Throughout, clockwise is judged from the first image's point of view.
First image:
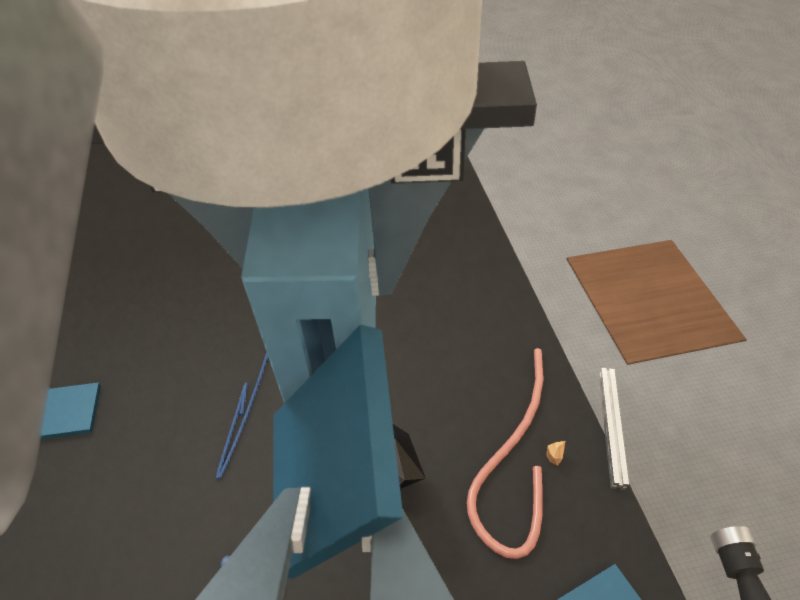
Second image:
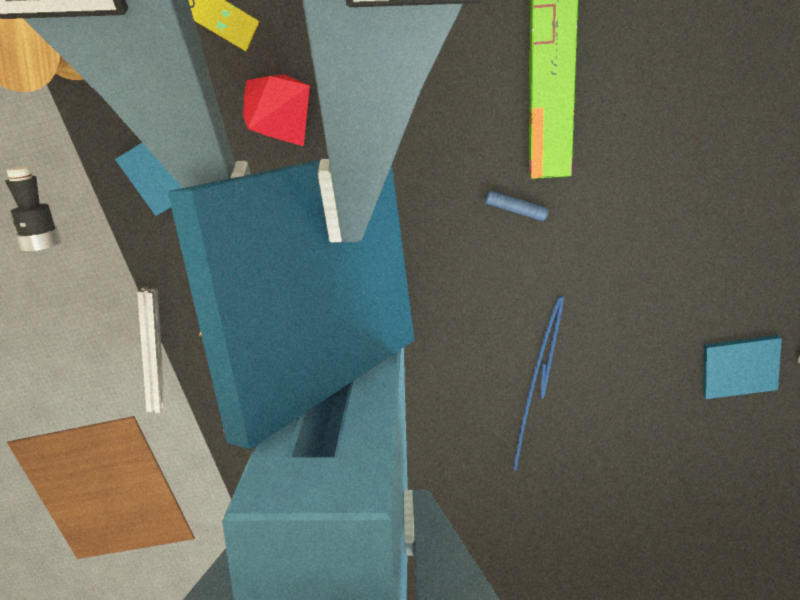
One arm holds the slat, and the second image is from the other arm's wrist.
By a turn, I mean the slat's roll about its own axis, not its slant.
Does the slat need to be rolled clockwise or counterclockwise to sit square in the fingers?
Counterclockwise
